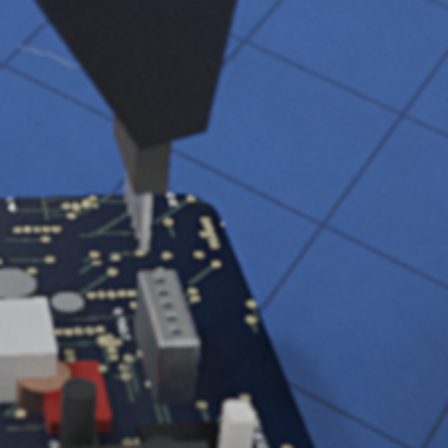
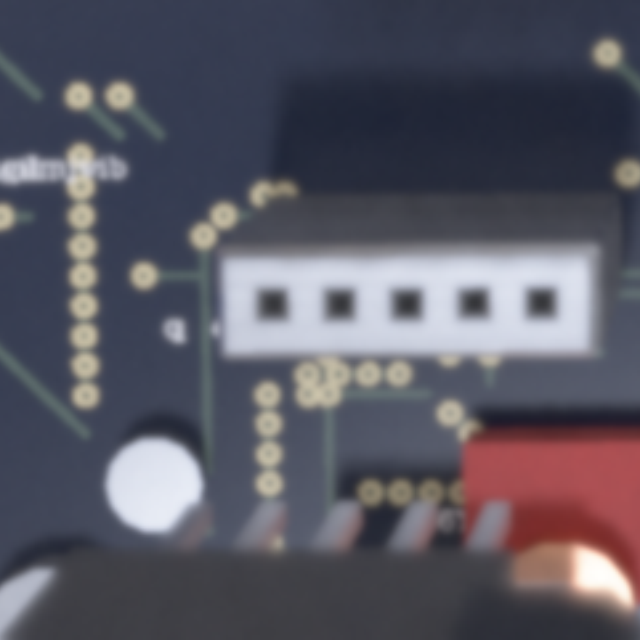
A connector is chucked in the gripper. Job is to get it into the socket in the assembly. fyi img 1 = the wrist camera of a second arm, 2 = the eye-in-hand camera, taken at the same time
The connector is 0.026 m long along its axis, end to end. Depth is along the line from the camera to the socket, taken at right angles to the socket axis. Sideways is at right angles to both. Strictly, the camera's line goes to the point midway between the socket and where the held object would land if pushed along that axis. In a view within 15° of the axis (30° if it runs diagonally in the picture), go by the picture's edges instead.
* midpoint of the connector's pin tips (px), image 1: (135, 225)
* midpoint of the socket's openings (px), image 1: (168, 304)
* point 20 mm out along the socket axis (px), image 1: (182, 140)
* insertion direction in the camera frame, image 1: [-0.03, 0.82, 0.57]
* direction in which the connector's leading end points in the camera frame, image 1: [-0.02, 0.83, 0.55]
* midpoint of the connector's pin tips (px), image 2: (349, 513)
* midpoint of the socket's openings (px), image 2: (406, 304)
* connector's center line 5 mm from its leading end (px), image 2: (313, 572)
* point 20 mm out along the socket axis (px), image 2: (282, 498)
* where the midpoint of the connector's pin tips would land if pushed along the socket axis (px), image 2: (405, 413)
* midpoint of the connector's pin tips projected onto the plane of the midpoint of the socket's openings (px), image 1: (130, 305)
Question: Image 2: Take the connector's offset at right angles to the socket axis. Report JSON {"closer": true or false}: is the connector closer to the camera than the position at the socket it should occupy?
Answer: {"closer": false}
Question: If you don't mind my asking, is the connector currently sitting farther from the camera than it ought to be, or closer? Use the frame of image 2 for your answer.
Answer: farther
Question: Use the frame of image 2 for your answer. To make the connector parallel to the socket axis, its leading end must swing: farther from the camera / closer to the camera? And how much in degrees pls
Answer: farther, 0.7°
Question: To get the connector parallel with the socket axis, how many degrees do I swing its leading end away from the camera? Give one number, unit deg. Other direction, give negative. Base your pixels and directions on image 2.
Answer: +0.7
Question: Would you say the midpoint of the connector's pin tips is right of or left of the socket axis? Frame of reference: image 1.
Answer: left
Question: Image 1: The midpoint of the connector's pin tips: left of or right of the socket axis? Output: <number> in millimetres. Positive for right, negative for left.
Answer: -4.1
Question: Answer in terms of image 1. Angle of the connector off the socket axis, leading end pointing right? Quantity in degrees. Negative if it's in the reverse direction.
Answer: +0.5
